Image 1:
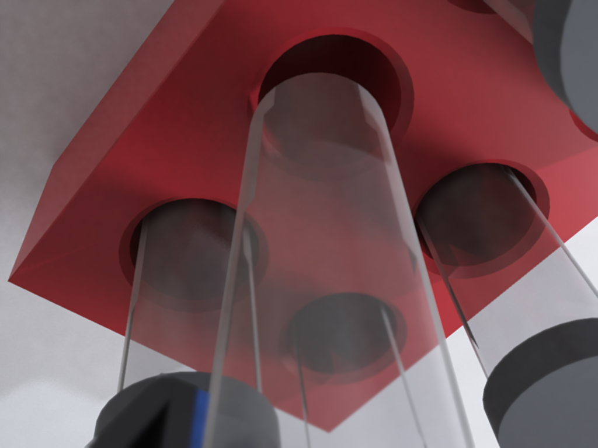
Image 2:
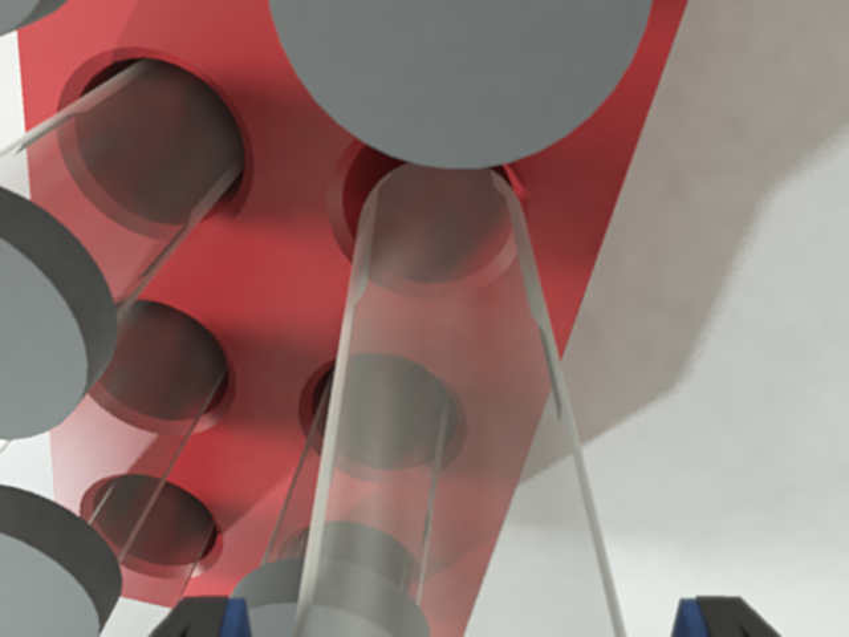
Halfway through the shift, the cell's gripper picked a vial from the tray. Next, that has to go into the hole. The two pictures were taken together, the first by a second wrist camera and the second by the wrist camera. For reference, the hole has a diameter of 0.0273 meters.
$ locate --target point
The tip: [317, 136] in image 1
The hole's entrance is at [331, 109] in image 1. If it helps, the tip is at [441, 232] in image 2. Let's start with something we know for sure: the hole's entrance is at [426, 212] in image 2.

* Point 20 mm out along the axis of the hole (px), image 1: [349, 163]
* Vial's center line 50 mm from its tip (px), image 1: [328, 330]
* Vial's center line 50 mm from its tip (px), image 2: [451, 476]
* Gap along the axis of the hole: 10.2 mm
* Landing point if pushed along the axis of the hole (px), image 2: [448, 202]
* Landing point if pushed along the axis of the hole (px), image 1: [310, 110]
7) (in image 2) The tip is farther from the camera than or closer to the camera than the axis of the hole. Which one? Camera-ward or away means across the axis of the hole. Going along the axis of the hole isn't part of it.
Closer
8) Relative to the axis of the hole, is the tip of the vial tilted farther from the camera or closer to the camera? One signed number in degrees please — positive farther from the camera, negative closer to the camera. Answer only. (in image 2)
1.8
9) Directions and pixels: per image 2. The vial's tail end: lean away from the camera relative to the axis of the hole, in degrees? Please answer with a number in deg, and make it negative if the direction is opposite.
-1.8
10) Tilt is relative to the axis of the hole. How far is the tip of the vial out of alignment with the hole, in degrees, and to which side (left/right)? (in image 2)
6.6 degrees, left
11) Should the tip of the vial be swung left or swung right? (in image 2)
It should be swung right.
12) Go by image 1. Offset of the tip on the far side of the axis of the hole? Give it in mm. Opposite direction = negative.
-1.2
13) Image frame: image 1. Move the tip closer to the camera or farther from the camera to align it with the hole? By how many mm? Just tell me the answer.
Farther, 1.2 mm
